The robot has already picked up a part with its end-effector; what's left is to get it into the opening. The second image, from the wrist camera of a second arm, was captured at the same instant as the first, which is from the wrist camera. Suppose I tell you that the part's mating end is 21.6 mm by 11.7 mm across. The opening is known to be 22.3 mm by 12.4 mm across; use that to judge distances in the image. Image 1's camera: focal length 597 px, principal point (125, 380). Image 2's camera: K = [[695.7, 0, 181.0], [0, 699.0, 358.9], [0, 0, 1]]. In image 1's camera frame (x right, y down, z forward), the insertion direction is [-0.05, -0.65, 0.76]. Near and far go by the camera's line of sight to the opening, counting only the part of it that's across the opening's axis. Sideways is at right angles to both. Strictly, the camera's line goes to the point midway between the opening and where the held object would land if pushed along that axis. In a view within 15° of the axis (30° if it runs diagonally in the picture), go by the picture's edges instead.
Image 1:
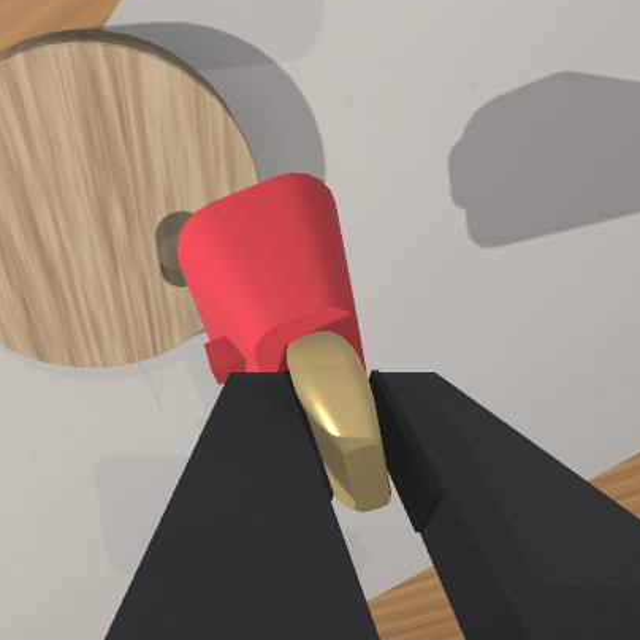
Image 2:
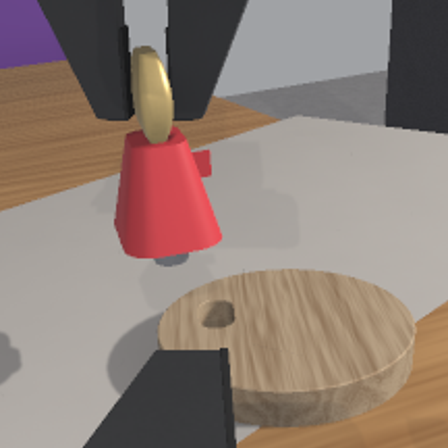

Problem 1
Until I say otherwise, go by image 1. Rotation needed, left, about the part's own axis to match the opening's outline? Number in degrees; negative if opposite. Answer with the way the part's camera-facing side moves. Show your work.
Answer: Across its tip, its midline runs from (235, 272) to (284, 253)
Matched to the opening, that would run from (234, 267) to (285, 258)
So it's rolled about 12° left
Answer: -12

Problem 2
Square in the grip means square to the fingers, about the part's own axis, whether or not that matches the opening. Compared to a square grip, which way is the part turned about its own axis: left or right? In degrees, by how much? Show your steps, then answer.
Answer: Across its tip, its midline runs from (235, 272) to (284, 253)
Square in the fingers, that would run from (234, 263) to (284, 262)
So it's rolled about 22° left
Answer: Left, 22 deg

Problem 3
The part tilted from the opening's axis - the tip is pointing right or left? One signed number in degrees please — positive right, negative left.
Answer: -1

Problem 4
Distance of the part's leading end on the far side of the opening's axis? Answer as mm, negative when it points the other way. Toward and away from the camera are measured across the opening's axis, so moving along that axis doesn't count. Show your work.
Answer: Image 1: tip at (259, 263), opening at (182, 251)
Image 2: tip at (168, 253), opening at (216, 313)
Let g be the gap along the axis, d the offset away from image 1's camera, and s the offset to the right in image 1
s ≈ 16.2 mm
In image 1 it looks 6.8 mm out along the axis: 0.49 g + 0.87 d - 0.09 s = 6.8
In image 2 it looks 20.8 mm out along the axis: 0.89 g + 0.45 d - 0.1 s = 20.8
Solving: g = 28.5 mm, d = -6.6 mm
Answer: -6.6

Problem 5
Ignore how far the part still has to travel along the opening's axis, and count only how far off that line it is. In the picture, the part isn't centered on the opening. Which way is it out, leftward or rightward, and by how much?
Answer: Rightward, 16.2 mm

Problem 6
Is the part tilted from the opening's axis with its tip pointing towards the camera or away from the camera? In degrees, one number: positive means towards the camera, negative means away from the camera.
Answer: -2

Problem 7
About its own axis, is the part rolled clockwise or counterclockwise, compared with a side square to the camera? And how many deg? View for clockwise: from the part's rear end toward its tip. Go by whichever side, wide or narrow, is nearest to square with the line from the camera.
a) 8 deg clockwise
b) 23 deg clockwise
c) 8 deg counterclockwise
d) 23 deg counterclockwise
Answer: a

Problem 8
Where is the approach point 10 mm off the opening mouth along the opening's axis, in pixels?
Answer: (187, 270)

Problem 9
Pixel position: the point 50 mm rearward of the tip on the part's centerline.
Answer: (336, 417)

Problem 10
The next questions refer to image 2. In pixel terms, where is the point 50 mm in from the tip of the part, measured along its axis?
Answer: (150, 96)

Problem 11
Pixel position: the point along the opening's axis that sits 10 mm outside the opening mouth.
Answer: (214, 288)

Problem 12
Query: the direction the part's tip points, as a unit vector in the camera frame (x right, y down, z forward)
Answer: [0.10, 0.84, 0.54]

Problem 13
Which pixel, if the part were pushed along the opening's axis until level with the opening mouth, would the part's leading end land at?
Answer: (176, 329)

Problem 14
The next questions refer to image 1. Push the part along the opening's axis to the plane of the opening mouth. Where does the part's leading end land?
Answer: (235, 206)
